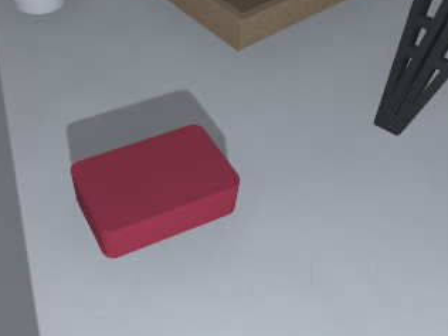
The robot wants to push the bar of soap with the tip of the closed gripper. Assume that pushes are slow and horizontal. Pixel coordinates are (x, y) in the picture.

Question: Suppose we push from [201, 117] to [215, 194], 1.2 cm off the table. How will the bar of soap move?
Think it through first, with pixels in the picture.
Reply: In the picture, it goes mostly down.
The center of mass is at [155, 188].
The push's line passes right of the center of mass.
Pushing down, right of the center of mass, turns it clockwise.
Answer: It slides, and turns clockwise by about 30° (seen from above).
